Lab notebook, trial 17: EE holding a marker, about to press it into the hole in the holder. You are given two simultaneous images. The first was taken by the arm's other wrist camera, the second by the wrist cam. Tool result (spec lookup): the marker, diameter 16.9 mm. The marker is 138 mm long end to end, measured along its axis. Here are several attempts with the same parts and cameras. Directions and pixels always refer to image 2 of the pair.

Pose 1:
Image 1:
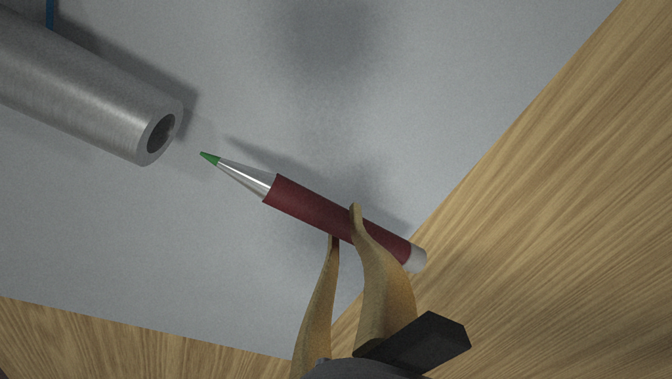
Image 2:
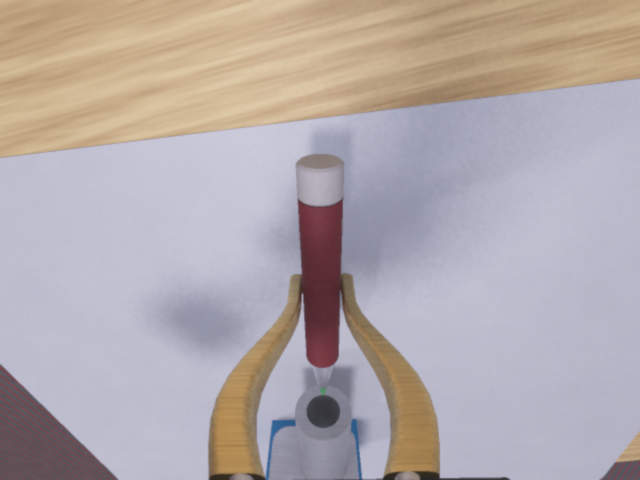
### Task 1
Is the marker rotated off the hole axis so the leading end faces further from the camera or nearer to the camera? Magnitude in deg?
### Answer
0°
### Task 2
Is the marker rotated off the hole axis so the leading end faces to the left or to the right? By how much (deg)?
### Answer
0°
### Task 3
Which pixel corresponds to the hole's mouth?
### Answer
[323, 410]
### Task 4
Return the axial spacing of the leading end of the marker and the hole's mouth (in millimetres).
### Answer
17 mm

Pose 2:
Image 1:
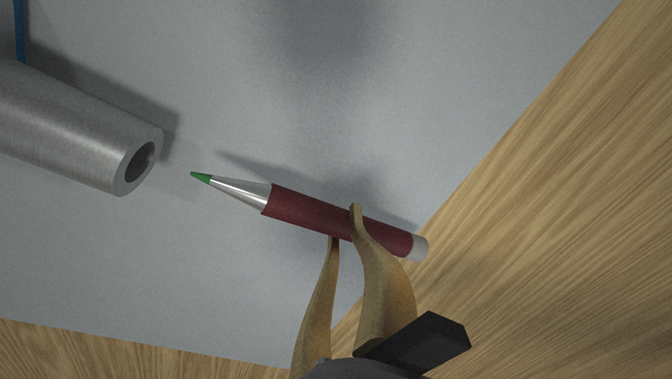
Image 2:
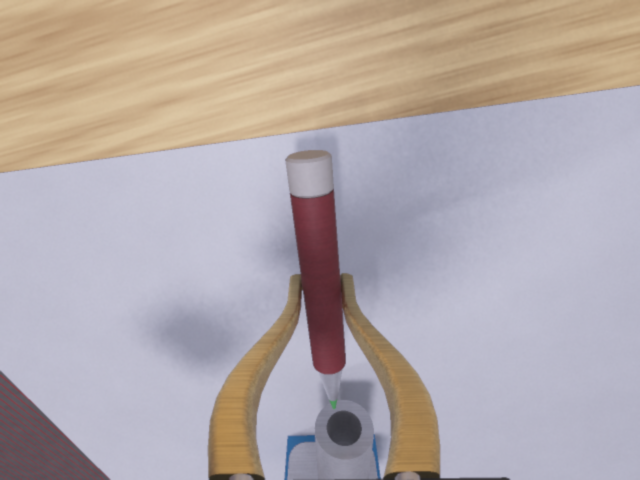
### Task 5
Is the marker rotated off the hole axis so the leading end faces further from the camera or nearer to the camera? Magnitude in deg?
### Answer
nearer, 5°
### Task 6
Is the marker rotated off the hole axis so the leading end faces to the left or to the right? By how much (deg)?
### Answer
right, 4°
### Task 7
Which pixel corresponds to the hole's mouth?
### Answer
[344, 427]
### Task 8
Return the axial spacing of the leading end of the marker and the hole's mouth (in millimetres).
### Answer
20 mm
